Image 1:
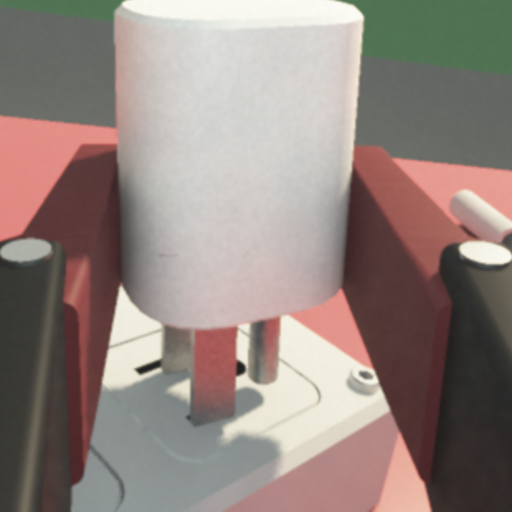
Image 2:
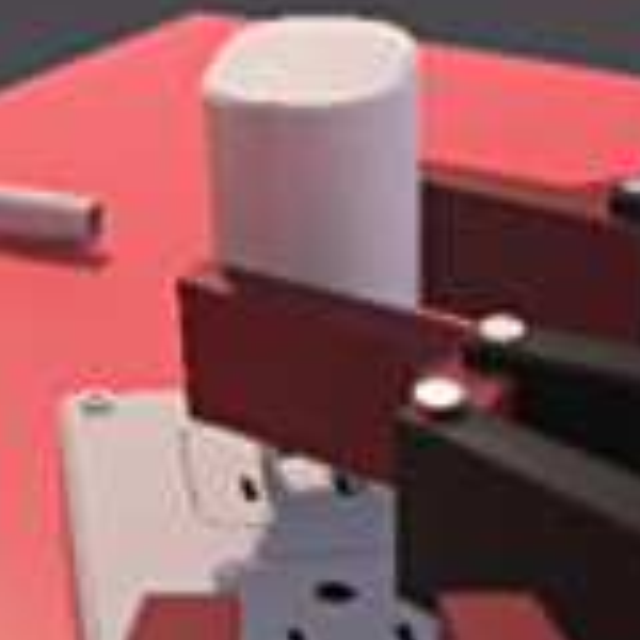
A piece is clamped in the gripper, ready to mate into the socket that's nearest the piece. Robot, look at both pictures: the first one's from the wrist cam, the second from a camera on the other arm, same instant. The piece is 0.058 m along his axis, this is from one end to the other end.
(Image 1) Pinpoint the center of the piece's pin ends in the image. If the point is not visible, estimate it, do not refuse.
(227, 386)
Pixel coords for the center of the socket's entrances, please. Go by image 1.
(204, 377)
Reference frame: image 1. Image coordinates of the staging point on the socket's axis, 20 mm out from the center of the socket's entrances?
(225, 263)
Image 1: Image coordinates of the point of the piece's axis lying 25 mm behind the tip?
(232, 234)
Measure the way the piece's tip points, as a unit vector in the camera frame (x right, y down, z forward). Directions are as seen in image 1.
[-0.02, 0.96, 0.28]
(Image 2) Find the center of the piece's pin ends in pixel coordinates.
(323, 457)
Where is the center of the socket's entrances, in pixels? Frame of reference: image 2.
(289, 469)
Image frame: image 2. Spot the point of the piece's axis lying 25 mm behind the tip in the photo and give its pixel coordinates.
(319, 295)
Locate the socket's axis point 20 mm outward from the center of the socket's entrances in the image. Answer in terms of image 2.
(295, 334)
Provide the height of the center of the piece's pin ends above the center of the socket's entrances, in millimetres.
1.5
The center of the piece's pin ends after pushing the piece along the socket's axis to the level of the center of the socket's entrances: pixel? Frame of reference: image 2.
(323, 467)
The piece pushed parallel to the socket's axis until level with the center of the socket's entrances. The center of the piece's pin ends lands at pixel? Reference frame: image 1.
(226, 394)
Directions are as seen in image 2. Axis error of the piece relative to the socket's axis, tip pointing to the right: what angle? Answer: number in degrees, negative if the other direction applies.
4
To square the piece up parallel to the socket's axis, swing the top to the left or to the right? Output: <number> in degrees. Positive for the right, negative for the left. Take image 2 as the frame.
4
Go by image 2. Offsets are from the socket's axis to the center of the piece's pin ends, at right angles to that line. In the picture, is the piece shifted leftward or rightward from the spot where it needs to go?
It's shifted rightward.
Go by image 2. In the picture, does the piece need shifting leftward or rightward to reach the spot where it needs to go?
It needs shifting leftward.
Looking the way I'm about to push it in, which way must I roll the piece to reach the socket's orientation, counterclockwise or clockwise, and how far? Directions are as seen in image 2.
Counterclockwise, 20°.
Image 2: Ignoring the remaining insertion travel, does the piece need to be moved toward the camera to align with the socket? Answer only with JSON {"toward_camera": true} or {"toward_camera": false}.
{"toward_camera": true}
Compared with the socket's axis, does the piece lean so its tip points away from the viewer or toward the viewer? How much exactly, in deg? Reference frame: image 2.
7° away
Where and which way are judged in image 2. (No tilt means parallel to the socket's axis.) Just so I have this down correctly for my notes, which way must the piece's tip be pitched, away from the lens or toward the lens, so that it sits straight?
Toward
